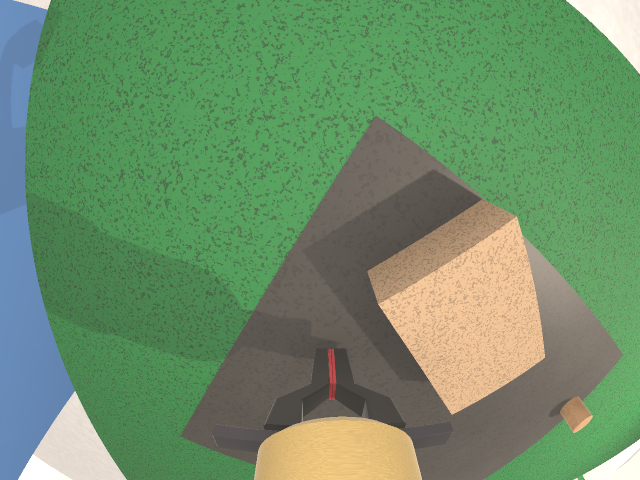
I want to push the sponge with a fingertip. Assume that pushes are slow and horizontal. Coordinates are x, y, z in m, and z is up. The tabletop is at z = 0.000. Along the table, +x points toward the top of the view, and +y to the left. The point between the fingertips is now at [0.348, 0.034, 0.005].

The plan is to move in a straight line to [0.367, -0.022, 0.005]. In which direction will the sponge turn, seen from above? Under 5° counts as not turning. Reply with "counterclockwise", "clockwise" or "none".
none
